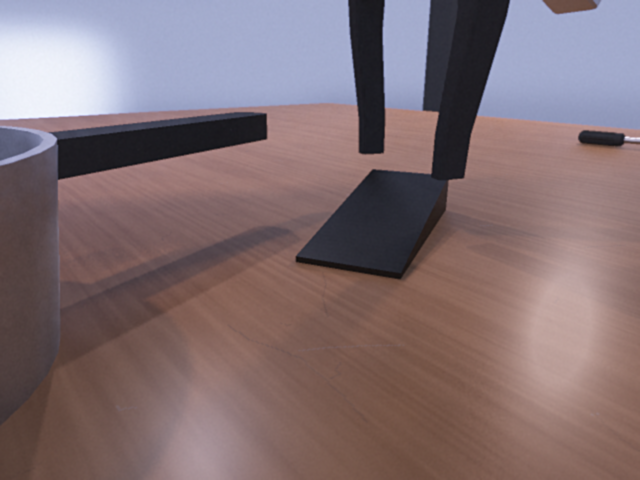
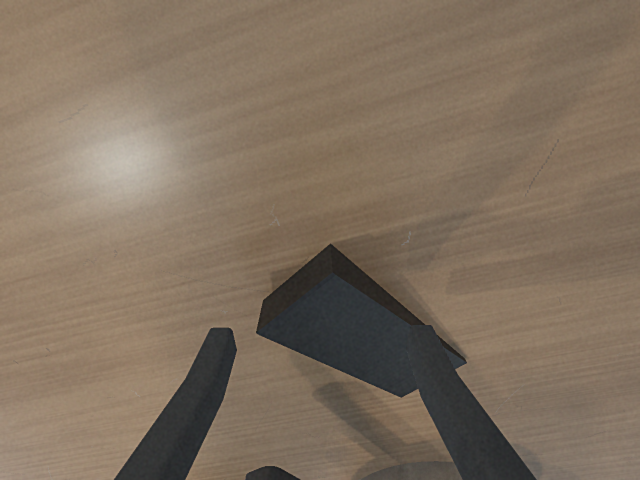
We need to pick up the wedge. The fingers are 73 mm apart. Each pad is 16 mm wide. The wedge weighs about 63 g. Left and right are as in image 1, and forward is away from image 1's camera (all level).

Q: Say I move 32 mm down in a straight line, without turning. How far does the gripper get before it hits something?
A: About 16 mm
